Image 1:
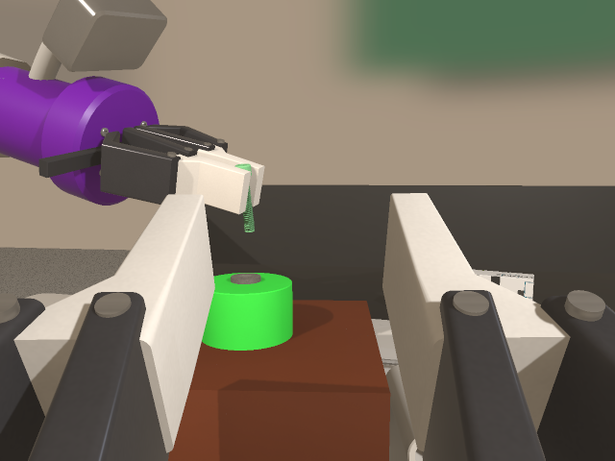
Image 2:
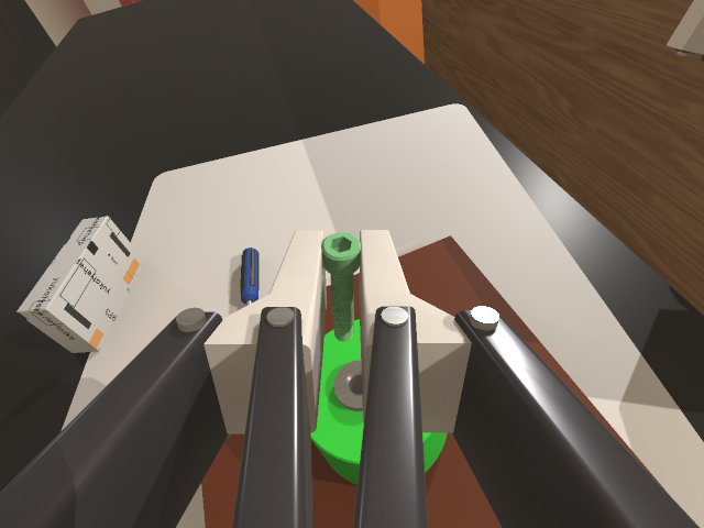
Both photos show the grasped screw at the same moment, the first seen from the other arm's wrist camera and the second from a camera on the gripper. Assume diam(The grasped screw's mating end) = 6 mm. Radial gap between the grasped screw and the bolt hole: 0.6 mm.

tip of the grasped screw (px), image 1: [249, 231]
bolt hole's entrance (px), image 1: [245, 276]
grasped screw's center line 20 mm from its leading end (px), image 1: [246, 197]
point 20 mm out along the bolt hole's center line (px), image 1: [245, 242]
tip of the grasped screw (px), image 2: [343, 333]
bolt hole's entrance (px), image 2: [358, 383]
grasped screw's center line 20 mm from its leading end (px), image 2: [342, 293]
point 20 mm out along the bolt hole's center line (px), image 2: [347, 354]
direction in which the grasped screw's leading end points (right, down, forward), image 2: [0.01, 0.68, 0.74]
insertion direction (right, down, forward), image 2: [0.18, 0.67, 0.72]
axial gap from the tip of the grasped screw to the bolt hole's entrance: 27 mm
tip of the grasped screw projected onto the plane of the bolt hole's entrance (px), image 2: [358, 374]
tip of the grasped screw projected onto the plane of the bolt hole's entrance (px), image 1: [250, 276]

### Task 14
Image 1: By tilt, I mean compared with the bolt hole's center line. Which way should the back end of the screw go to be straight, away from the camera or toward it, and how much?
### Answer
Away from the camera, 9 degrees.

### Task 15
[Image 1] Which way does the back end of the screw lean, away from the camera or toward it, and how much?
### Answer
Toward the camera, 9 degrees.

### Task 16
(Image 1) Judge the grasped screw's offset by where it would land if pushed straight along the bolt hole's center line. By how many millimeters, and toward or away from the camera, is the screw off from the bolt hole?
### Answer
2 mm toward the camera.

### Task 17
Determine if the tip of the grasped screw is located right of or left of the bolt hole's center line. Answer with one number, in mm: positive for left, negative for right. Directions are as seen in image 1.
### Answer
-3

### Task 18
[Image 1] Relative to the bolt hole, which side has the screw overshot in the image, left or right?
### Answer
Right

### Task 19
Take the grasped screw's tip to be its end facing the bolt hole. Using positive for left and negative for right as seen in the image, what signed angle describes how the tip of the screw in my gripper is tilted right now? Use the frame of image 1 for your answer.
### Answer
-5°

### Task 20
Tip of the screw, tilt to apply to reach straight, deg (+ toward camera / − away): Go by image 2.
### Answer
3°

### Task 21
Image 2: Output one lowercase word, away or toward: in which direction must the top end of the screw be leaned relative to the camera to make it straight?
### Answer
away
